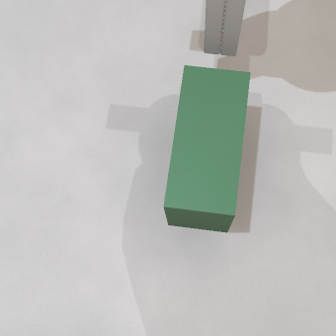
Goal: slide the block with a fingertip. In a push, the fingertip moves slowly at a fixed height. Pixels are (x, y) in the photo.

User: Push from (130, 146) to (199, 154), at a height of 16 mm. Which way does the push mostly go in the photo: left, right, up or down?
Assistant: right

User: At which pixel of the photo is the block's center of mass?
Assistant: (206, 153)

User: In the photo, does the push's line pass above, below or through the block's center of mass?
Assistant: Through it

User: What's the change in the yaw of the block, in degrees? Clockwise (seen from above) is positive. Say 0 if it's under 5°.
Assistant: 0
